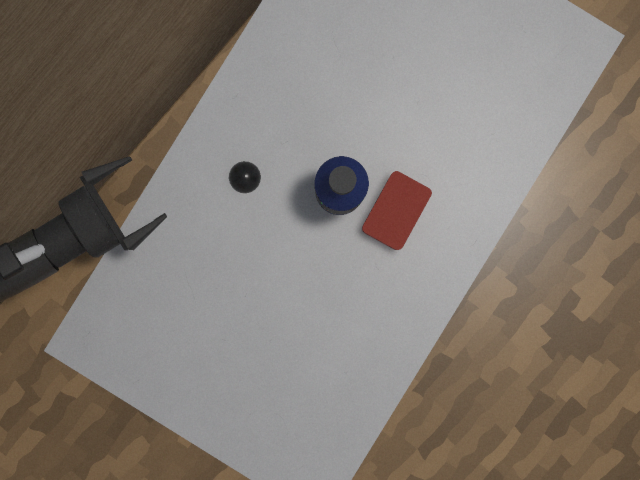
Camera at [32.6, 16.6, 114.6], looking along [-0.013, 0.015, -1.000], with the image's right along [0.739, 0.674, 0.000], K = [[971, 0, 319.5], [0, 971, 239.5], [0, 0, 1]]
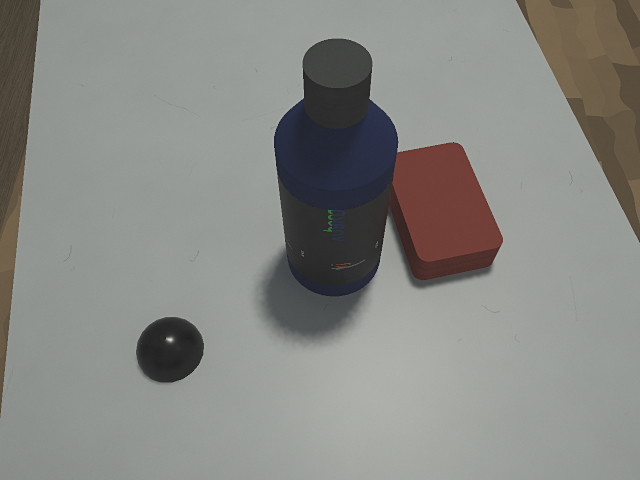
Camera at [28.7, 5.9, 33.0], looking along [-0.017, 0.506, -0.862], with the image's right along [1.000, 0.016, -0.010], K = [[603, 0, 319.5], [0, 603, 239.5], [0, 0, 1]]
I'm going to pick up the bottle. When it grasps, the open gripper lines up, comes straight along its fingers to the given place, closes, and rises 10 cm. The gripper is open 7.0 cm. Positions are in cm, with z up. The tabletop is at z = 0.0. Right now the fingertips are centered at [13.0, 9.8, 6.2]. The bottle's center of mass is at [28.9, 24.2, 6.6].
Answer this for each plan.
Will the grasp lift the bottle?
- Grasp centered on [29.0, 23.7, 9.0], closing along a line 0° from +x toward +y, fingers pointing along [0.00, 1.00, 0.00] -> Yes.
